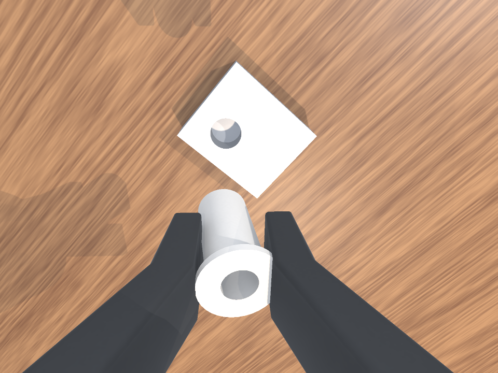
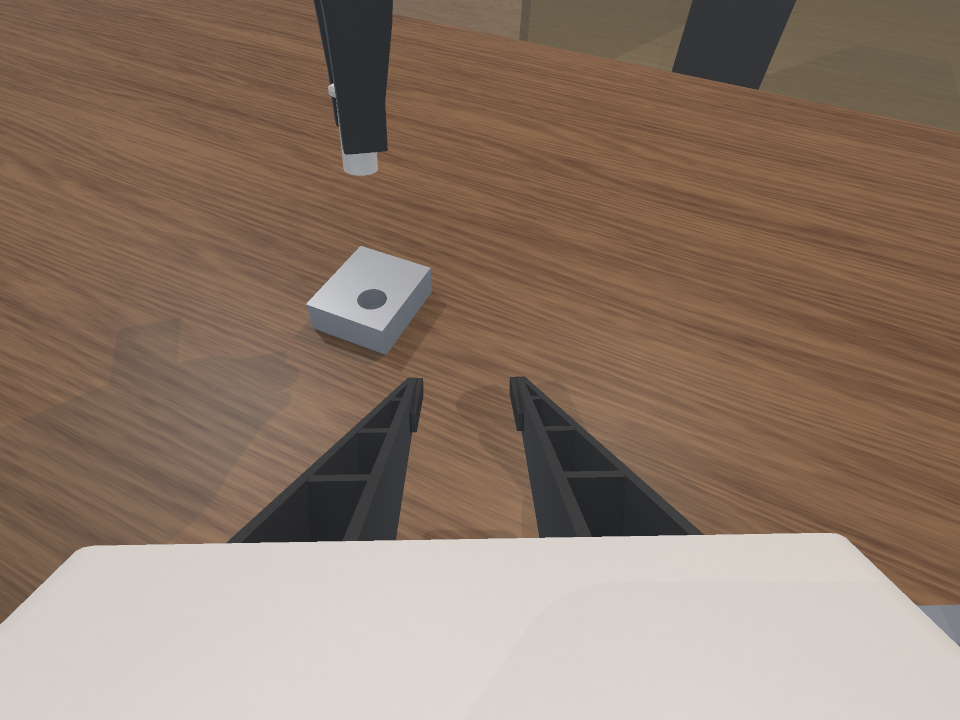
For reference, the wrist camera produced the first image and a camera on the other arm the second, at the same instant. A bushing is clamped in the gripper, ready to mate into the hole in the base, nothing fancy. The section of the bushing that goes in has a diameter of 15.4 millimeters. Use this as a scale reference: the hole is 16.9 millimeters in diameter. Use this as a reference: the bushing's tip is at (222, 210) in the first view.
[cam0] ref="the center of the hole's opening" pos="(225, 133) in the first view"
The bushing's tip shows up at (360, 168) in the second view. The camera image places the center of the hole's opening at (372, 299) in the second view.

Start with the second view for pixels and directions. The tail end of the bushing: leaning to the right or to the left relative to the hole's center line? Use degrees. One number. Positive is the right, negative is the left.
+4

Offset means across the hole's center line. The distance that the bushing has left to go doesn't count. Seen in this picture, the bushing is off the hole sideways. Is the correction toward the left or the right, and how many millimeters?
Toward the left, 5.3 mm
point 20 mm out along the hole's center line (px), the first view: (225, 143)
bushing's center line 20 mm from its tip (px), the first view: (231, 248)
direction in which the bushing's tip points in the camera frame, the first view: [-0.19, -0.46, 0.87]
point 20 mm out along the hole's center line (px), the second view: (367, 272)
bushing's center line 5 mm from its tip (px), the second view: (359, 157)
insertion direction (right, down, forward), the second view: [-0.03, 0.64, 0.77]
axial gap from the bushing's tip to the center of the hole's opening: 80.3 mm
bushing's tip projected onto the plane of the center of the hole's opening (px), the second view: (381, 297)
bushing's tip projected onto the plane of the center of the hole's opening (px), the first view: (226, 143)

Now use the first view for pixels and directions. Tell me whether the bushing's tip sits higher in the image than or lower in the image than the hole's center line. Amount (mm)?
5.3 mm lower
